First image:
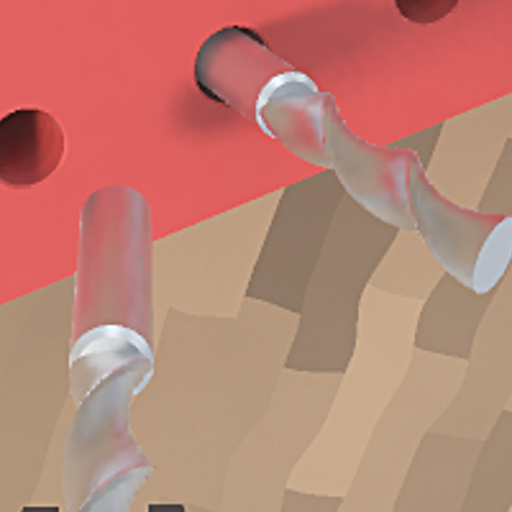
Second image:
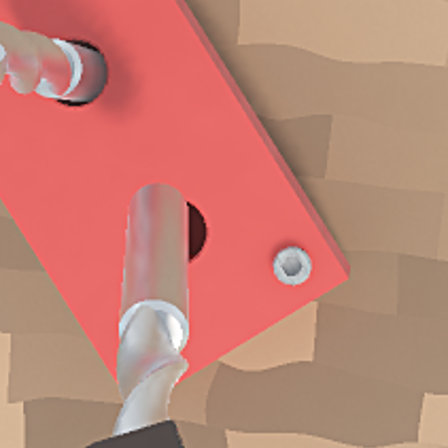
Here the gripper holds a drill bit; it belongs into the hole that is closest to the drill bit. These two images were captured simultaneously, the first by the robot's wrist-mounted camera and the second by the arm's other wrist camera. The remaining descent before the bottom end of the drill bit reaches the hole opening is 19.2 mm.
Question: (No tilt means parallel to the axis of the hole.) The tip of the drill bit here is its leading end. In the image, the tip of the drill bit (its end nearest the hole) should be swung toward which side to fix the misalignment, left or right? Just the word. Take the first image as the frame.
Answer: left
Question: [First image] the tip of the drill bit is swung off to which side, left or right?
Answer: right
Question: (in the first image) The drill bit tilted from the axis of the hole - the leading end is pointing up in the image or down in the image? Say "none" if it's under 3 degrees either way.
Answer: none
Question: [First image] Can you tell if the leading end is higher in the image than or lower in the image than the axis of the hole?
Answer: Lower
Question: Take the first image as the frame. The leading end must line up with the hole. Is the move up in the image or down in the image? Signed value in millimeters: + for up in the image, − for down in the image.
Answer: 1
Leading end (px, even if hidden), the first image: [116, 215]
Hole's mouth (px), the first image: [26, 148]
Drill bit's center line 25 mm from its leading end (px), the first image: [113, 315]
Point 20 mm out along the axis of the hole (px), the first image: [85, 209]
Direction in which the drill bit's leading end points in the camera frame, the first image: [0.01, -0.42, 0.91]
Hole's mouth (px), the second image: [173, 231]
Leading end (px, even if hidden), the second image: [158, 208]
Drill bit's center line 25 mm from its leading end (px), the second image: [155, 291]
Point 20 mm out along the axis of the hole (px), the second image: [154, 240]
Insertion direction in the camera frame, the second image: [0.12, -0.10, 0.99]
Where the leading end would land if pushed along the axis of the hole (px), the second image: [176, 202]
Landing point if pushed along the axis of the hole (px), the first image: [58, 156]
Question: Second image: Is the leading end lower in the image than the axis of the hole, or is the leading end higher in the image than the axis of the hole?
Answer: Higher
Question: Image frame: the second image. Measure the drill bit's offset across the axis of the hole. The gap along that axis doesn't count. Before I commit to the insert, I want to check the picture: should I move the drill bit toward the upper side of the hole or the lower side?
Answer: Move it toward the lower side in the picture.
